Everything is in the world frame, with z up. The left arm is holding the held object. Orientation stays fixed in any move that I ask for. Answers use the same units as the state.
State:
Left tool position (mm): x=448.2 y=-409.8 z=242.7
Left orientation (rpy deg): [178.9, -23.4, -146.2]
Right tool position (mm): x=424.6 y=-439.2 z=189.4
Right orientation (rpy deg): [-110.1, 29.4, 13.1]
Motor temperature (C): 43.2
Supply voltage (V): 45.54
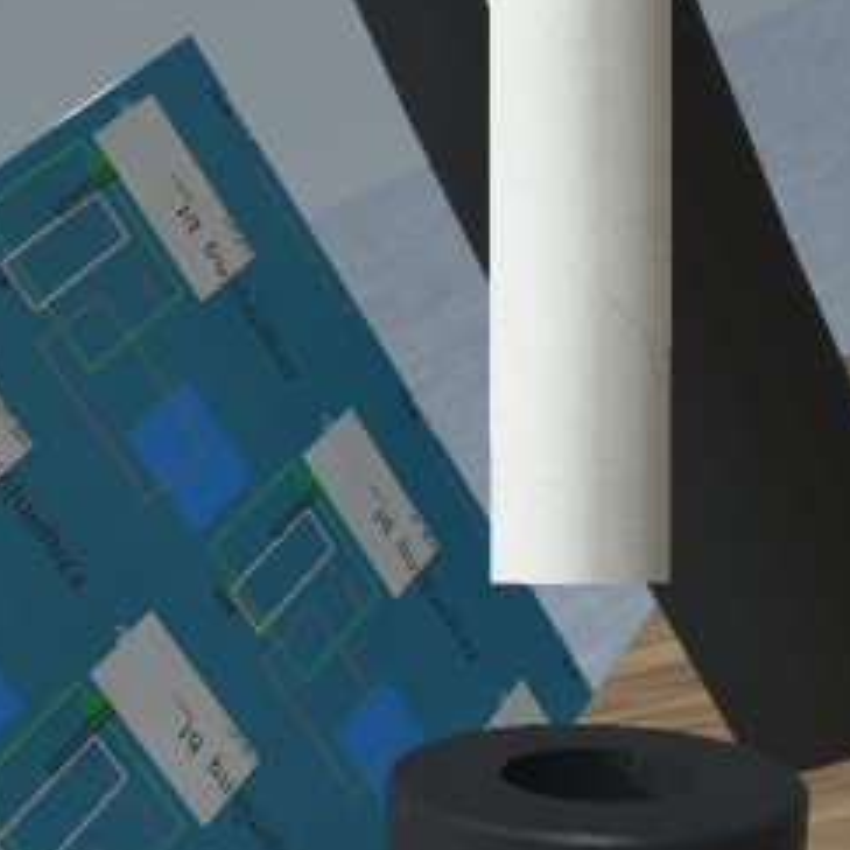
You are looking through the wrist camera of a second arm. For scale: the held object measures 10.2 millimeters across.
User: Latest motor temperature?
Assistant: 43.2 C
